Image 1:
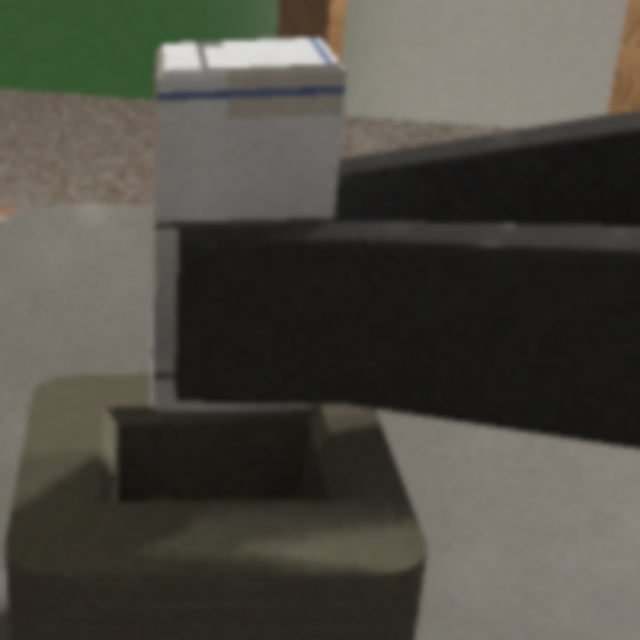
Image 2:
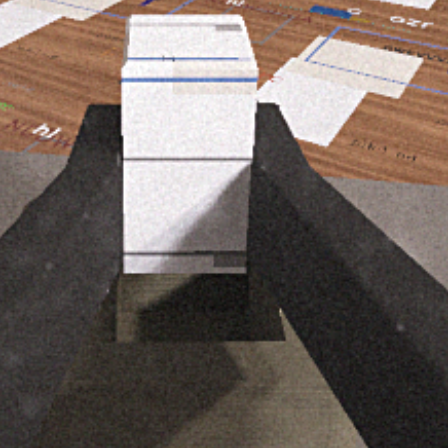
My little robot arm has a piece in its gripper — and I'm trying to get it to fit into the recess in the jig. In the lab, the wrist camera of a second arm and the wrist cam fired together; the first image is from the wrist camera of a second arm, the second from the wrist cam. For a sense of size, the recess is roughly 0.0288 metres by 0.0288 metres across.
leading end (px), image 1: x=229, y=384
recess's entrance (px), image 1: x=216, y=449
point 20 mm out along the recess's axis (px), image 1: x=222, y=311
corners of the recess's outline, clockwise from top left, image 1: x=116, y=412, x=308, y=409, x=331, y=493, x=113, y=495
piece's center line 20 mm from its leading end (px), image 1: x=236, y=235
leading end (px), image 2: x=182, y=237
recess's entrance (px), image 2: x=188, y=276
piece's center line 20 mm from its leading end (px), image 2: x=184, y=146
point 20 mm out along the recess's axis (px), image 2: x=190, y=190
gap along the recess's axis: 10 mm
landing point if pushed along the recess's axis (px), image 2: x=181, y=281
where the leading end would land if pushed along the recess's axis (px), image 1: x=226, y=453
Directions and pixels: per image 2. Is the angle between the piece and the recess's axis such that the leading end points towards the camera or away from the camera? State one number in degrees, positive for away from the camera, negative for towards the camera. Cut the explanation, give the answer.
+0.2
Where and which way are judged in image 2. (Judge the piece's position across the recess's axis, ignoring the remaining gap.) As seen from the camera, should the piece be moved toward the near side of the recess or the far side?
far
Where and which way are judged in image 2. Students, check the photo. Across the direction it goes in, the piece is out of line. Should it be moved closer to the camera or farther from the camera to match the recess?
Farther
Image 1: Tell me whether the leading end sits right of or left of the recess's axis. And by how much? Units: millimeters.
1 mm right
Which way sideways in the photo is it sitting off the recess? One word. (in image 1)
right
